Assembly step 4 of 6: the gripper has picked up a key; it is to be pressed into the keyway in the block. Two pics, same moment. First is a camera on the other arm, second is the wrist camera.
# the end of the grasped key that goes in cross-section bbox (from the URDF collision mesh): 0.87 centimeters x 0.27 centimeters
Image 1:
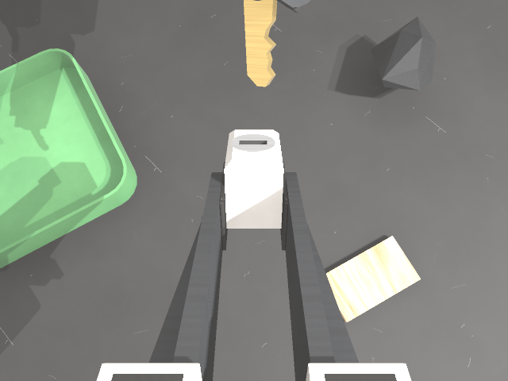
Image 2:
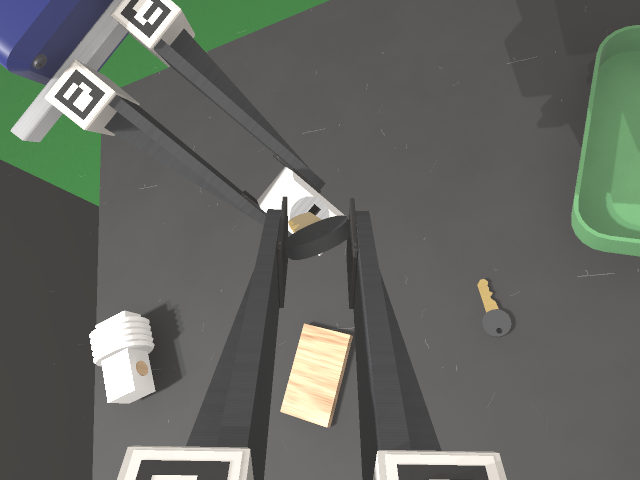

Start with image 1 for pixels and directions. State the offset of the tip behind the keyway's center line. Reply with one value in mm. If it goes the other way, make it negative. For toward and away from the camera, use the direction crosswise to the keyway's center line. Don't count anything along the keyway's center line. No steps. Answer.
-7.2
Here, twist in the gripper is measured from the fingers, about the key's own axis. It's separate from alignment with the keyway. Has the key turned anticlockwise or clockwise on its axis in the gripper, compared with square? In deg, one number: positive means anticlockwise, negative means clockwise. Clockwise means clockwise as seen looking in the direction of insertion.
+24.3
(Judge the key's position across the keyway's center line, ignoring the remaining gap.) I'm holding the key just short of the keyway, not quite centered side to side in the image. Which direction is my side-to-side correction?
Leftward.
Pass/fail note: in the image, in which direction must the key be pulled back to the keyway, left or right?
Left
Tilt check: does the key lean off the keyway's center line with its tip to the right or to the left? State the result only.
right
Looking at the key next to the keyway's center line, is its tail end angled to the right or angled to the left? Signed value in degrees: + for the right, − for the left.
-2.4
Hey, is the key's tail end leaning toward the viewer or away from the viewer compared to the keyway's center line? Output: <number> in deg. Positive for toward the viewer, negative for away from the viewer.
-0.5
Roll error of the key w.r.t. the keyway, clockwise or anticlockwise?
clockwise
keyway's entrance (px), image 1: (253, 142)
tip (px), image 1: (263, 85)
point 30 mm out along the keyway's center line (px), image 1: (253, 48)
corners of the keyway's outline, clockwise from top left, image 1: (239, 140), (267, 140), (267, 144), (239, 144)
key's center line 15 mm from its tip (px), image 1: (261, 30)
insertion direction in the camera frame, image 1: [0.00, 0.87, 0.50]
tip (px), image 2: (297, 220)
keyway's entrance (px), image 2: (309, 216)
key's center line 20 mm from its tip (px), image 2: (309, 229)
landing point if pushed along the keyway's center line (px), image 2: (289, 210)
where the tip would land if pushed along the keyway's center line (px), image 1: (262, 151)
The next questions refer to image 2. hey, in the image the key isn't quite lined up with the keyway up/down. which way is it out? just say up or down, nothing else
up
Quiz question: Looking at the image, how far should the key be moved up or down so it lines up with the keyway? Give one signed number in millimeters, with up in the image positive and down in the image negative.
-2.5 mm
